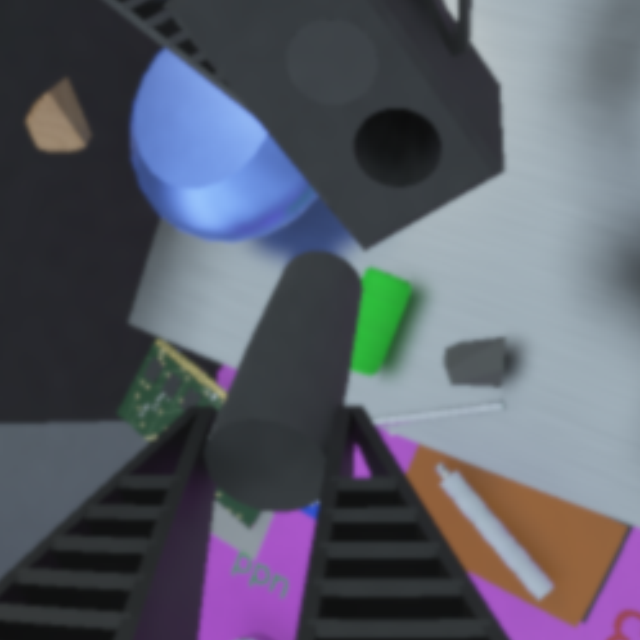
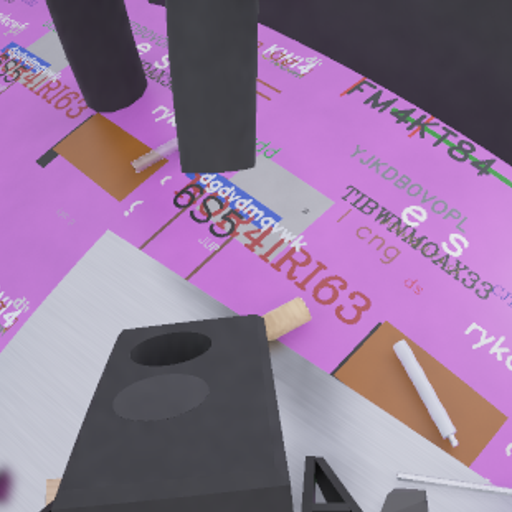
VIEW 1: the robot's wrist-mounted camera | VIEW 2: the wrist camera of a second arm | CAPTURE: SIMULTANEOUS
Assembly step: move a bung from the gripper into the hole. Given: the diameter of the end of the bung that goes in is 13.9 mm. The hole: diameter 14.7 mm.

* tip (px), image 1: (321, 286)
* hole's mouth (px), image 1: (397, 148)
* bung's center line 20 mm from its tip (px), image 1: (294, 374)
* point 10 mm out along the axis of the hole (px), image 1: (392, 175)
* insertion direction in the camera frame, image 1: [0.02, -0.59, 0.81]
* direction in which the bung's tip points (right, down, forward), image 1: [0.05, -0.59, 0.81]
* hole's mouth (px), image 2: (170, 348)
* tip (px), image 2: (218, 168)
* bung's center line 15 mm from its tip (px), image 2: (214, 77)
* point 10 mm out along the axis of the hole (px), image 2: (162, 294)
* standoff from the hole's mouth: 30 mm
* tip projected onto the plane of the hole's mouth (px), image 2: (235, 337)
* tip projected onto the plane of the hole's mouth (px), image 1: (346, 188)
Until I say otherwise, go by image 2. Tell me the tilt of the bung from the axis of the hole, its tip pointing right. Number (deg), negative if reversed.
-2
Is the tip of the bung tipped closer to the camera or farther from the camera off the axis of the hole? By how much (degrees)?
1 deg farther
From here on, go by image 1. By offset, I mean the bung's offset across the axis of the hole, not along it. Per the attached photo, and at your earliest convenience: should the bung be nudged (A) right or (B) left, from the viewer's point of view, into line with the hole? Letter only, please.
A
